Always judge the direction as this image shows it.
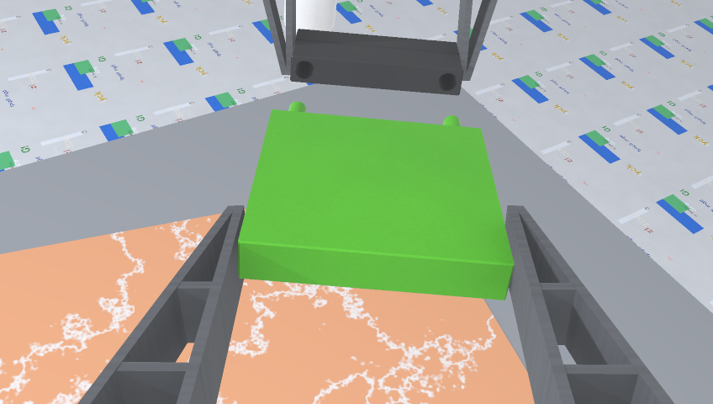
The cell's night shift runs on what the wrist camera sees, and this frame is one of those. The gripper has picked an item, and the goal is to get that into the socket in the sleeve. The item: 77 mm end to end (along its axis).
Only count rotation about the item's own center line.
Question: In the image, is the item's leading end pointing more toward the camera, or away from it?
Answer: Away

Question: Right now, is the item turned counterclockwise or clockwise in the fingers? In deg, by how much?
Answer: 6° clockwise
